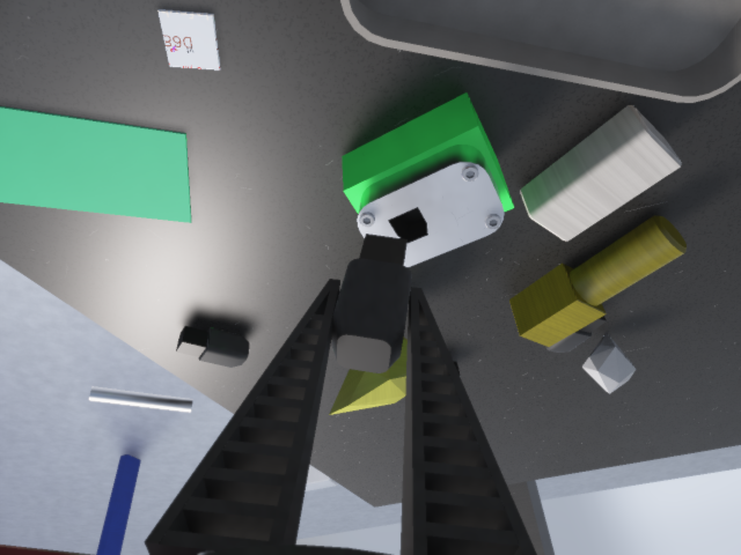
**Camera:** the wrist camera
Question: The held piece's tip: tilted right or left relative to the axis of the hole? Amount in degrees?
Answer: Right, 5°
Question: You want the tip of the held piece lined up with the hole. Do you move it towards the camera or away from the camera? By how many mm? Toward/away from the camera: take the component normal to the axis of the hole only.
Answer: Away, 15 mm
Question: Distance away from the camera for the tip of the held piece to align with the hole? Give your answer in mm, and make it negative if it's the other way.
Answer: 15
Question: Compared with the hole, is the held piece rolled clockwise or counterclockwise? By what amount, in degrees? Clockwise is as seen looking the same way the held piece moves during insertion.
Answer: Clockwise, 34°
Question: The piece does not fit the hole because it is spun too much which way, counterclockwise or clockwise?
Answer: clockwise
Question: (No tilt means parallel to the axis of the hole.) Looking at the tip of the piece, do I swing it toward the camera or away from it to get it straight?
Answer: Away
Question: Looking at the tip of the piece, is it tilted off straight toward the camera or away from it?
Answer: Toward
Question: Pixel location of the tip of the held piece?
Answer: x=384, y=252
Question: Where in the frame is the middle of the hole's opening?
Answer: x=410, y=226
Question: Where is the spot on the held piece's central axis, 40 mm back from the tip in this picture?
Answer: x=364, y=349
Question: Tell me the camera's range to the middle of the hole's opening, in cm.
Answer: 19.8 cm
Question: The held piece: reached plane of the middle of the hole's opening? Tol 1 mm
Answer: No
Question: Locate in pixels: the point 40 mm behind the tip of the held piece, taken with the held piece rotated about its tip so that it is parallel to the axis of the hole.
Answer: x=377, y=344
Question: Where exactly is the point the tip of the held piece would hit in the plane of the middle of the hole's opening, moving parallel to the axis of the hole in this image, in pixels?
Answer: x=390, y=191
